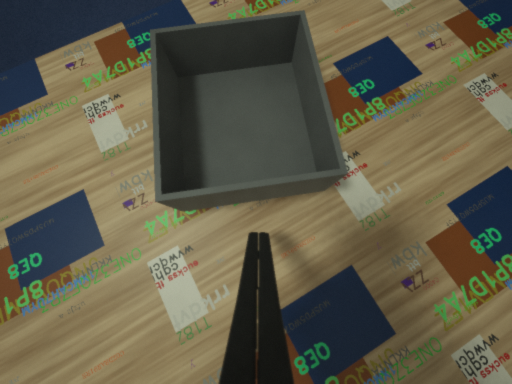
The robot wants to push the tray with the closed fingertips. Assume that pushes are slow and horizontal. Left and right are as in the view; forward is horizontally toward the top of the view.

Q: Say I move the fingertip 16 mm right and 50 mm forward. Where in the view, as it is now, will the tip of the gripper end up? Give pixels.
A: (281, 161)

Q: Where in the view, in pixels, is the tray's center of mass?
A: (242, 119)

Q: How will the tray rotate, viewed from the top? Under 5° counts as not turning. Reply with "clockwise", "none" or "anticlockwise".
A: anticlockwise

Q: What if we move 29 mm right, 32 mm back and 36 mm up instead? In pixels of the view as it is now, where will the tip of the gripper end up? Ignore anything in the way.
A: (326, 310)

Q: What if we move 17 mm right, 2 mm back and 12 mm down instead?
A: (283, 239)

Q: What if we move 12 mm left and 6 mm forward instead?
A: (240, 225)

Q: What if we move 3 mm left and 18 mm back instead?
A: (253, 265)
